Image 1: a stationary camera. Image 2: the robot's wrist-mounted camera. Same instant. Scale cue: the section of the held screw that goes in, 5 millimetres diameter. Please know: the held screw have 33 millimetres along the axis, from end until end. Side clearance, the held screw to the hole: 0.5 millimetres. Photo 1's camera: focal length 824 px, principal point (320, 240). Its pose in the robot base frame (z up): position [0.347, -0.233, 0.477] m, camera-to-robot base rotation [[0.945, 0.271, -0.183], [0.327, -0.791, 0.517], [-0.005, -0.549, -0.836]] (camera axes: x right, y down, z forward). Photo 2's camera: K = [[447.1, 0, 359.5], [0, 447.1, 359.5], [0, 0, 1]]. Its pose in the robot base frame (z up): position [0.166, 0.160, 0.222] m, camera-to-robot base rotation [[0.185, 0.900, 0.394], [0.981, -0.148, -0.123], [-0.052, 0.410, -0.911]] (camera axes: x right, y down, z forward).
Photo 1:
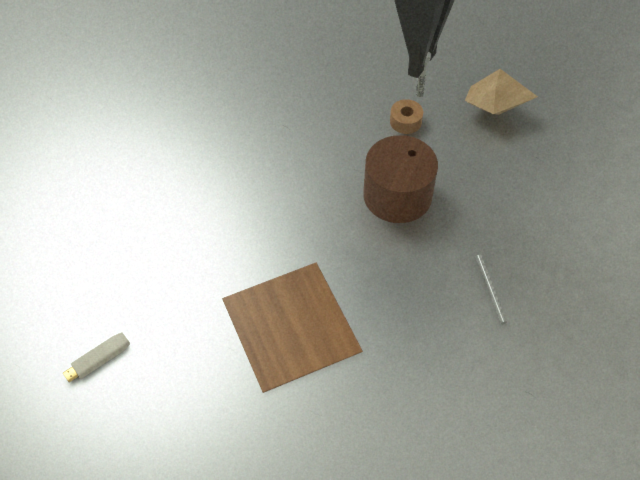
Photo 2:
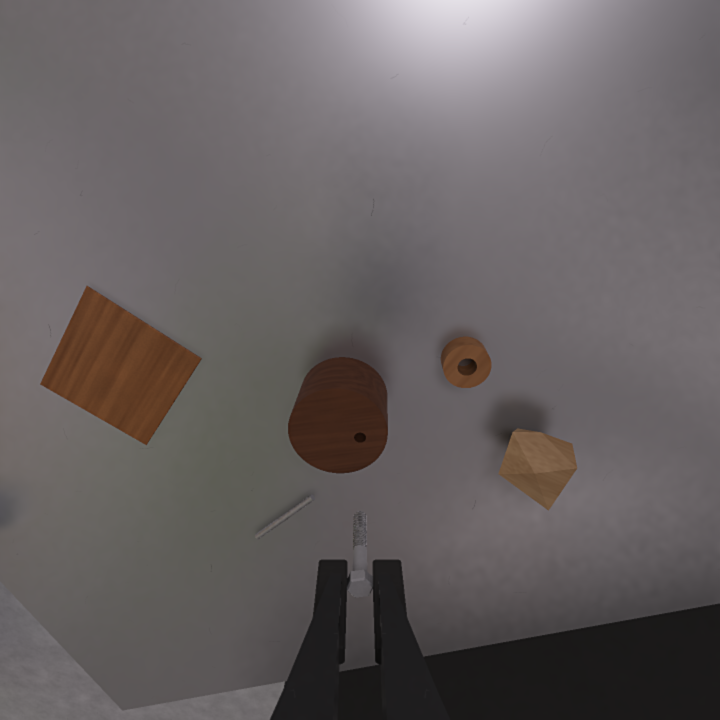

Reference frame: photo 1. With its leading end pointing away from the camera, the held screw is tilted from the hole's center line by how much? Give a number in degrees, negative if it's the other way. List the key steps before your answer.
If it were straight, the held screw would be seen about 44° from end-on
It's seen about 47° from end-on
Its back end leans 47 - 44 = 3° further from the camera, so its leading end points nearer to the camera
Final answer: -3

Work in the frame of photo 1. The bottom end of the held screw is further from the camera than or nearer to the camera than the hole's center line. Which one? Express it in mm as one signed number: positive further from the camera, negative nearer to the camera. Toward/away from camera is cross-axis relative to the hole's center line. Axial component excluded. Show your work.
Photo 1: leading end at (419, 94), hole at (412, 153)
Photo 2: leading end at (360, 515), hole at (360, 437)
Let g be the gap along the axis, d the offset away from photo 1's camera, and s the offset to the right in photo 1
s ≈ -0.3 mm
In photo 1 it looks 37.1 mm out along the axis: 0.64 g + 0.77 d = 37.1
In photo 2 it looks 29.3 mm out along the axis: 0.56 g - 0.34 d + 0.75 s = 29.3
Solving: g = 54.5 mm, d = 2.9 mm
Final answer: 2.9
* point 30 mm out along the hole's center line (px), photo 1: (416, 124)
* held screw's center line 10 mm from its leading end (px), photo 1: (421, 82)
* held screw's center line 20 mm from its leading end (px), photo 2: (360, 556)
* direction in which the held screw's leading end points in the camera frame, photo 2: [0.00, -0.37, 0.93]
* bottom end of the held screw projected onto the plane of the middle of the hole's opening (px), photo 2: (365, 435)
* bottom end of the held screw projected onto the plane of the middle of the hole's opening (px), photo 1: (412, 149)
